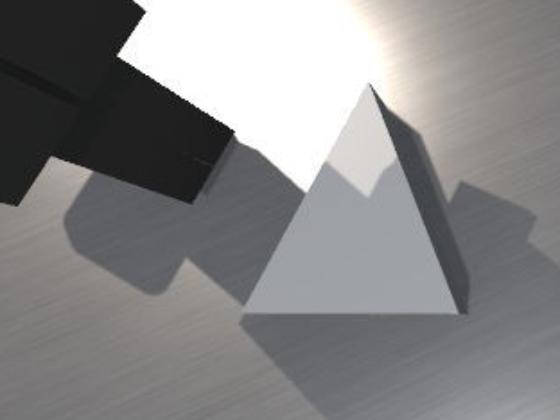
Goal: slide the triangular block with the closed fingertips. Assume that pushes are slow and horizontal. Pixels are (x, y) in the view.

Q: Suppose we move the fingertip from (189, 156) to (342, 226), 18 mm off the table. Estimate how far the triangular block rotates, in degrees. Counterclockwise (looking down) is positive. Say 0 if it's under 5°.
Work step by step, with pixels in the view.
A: In the view, it goes mostly right.
The center of mass is at (367, 236). Projected to the push's height, it's at (360, 232).
The push's line passes through the center of mass.
Pushing right, through the center of mass, slides it with almost no turn.
Answer: 0
